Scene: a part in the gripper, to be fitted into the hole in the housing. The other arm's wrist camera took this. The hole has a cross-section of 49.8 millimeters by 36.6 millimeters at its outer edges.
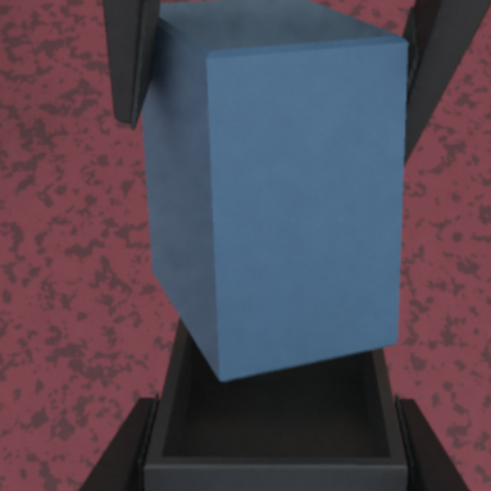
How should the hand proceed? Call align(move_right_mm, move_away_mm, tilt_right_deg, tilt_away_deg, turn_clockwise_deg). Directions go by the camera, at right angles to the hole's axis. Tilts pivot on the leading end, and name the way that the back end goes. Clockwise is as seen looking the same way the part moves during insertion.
align(2.4, -9.3, 2, 2, 21)
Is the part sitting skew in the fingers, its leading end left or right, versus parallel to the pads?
right
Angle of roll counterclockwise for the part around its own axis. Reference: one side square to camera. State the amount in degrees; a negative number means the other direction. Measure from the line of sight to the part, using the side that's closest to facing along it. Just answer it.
19
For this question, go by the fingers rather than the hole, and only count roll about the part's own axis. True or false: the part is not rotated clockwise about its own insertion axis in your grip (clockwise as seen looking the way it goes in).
True
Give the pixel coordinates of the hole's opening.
[278, 379]
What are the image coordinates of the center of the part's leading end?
[265, 309]
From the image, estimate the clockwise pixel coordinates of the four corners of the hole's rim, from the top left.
[190, 318], [366, 320], [391, 457], [161, 457]
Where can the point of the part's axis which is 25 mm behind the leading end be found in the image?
[263, 184]
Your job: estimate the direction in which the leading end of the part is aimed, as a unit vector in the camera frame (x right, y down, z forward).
[0.00, 0.93, 0.36]
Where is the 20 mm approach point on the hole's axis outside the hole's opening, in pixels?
[279, 279]
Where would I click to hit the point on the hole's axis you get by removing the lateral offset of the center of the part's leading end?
[278, 331]
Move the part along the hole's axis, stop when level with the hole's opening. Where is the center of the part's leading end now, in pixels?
[265, 355]
